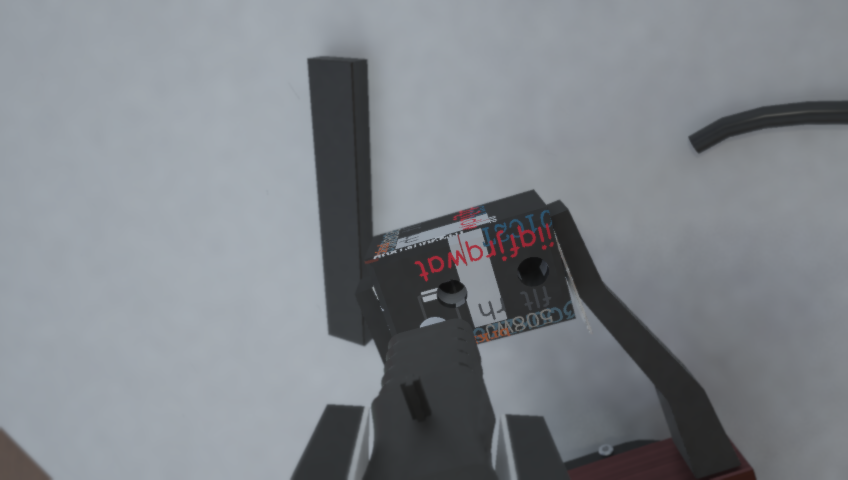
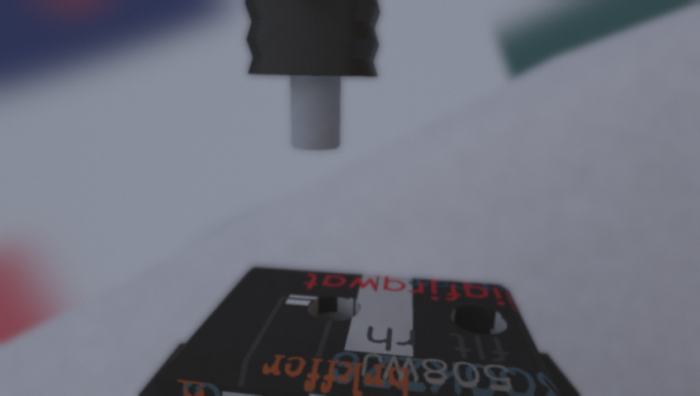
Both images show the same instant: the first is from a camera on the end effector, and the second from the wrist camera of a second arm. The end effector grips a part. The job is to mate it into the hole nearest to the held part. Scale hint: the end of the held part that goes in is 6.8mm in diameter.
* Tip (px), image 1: [435, 331]
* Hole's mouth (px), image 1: [451, 294]
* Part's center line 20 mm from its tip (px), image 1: [434, 385]
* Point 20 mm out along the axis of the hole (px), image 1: [453, 331]
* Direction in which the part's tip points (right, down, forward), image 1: [0.03, -0.29, 0.96]
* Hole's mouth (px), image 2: [334, 307]
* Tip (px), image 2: [315, 146]
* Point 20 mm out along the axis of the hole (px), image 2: [335, 172]
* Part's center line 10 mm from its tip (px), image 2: [315, 71]
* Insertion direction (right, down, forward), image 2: [-0.02, 0.97, 0.26]
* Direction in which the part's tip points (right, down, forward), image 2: [-0.02, 0.97, 0.26]
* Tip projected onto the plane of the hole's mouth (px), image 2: [315, 297]
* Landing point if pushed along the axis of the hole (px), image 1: [436, 289]
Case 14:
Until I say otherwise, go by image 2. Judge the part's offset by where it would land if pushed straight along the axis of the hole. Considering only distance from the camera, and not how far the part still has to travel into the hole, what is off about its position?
It is too far from the camera
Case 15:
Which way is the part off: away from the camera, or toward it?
away
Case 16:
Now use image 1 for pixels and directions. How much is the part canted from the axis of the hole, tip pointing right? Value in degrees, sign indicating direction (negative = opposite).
0
